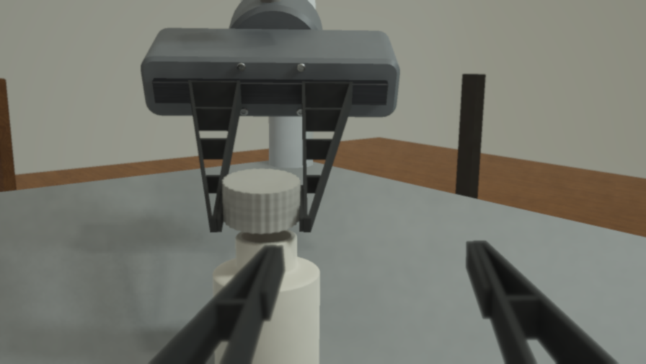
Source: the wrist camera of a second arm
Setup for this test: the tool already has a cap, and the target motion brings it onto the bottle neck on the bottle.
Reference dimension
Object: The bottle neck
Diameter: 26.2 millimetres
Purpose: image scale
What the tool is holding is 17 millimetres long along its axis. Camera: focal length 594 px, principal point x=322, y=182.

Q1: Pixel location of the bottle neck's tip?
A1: x=266, y=235
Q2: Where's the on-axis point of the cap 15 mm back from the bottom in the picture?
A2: x=261, y=184
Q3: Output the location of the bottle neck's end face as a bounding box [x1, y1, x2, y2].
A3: [236, 227, 295, 244]
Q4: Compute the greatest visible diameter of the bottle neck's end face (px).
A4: 59 px
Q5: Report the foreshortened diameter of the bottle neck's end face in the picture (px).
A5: 17 px
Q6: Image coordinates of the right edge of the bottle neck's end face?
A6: x=295, y=234
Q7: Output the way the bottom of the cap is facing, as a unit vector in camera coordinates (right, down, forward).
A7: [-0.03, 0.94, 0.33]
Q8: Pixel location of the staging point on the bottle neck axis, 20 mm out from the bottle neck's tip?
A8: x=265, y=189
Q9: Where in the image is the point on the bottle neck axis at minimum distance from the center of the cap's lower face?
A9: x=266, y=216
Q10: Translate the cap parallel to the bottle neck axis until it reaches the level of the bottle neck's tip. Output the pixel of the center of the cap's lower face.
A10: x=261, y=237
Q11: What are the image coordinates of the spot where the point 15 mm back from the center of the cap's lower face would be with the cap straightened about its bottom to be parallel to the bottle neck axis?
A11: x=261, y=183
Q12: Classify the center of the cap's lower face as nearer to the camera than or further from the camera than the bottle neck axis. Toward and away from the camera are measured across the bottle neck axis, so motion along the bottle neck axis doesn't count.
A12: Nearer
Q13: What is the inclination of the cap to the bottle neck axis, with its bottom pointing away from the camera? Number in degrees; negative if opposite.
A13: 7
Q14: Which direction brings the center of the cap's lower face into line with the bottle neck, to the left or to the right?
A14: Right
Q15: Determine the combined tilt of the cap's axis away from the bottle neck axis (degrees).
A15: 7°
